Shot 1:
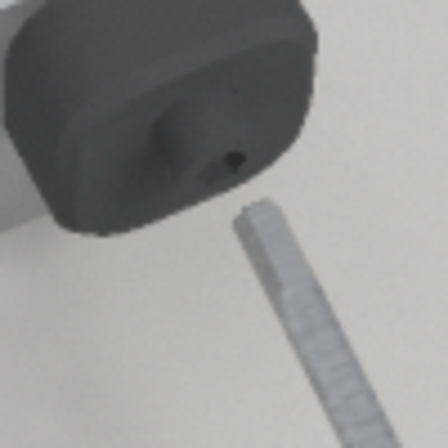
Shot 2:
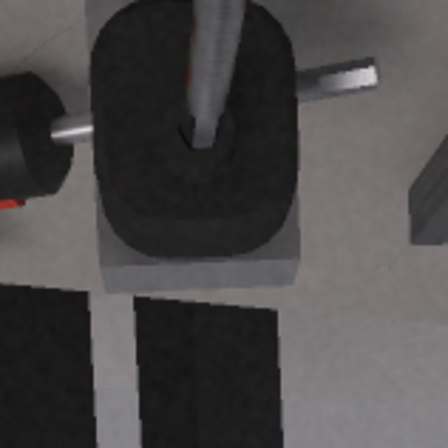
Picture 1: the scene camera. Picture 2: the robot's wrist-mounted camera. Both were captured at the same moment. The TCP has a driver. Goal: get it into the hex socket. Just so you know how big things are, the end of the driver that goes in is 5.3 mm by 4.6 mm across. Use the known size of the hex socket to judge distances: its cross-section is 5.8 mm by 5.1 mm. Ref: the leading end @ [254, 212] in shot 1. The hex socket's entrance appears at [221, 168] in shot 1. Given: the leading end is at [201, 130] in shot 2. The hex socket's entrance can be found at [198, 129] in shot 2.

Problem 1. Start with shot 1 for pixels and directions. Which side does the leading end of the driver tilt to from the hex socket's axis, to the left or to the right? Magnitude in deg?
Right, 3°
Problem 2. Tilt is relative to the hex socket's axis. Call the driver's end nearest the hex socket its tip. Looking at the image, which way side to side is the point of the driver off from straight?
Right
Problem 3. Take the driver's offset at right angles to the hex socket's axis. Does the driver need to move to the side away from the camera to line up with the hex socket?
Yes
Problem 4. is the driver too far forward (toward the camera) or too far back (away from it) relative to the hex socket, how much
too far forward, 2.7 mm
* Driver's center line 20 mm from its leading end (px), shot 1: [339, 381]
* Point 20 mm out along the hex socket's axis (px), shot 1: [314, 330]
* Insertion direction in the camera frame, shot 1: [-0.42, -0.76, 0.50]
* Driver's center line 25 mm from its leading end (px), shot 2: [214, 42]
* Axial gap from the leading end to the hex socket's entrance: 7.1 mm
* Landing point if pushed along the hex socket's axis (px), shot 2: [200, 150]
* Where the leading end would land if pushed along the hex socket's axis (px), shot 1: [221, 155]
